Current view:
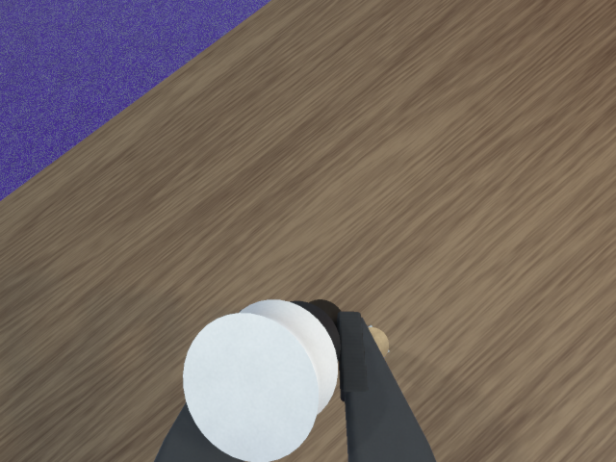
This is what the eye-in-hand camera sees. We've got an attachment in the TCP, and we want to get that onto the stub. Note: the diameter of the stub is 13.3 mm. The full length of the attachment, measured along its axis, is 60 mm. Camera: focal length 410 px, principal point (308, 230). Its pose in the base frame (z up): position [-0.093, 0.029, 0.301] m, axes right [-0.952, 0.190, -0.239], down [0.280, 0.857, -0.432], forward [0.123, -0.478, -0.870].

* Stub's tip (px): (371, 344)
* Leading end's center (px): (321, 324)
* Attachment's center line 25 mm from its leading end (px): (298, 343)
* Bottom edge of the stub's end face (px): (372, 362)
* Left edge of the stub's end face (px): (355, 344)
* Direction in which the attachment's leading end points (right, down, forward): [0.30, -0.01, 0.95]
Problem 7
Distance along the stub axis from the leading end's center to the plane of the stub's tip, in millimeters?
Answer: Unclear when looking along the axis: probably 6 to 24 mm. A side view would settle it.
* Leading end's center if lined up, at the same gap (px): (373, 343)
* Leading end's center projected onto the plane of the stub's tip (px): (326, 327)
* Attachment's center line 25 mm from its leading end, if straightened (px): (313, 319)
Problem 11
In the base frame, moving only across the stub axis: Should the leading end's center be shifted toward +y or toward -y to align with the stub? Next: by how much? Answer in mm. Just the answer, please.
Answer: 10.3 mm +y
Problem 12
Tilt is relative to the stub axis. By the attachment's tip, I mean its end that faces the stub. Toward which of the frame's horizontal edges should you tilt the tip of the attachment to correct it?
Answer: Toward the bottom edge
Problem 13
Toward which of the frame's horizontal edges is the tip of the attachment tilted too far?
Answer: Toward the top edge
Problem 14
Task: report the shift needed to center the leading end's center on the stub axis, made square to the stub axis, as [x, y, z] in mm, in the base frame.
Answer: [-15.7, 10.3, -3.2]
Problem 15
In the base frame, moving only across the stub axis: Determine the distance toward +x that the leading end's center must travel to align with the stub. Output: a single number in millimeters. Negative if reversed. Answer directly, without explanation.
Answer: -15.7
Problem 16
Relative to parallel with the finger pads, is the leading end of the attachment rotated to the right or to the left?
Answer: Right
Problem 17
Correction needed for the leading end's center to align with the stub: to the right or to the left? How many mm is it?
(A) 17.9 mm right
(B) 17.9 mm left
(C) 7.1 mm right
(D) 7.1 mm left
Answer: A
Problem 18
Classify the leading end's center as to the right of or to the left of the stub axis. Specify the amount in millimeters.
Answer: 17.9 mm left
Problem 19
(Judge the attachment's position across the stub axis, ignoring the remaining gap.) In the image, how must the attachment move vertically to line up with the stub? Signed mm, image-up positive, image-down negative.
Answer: -6.7 mm
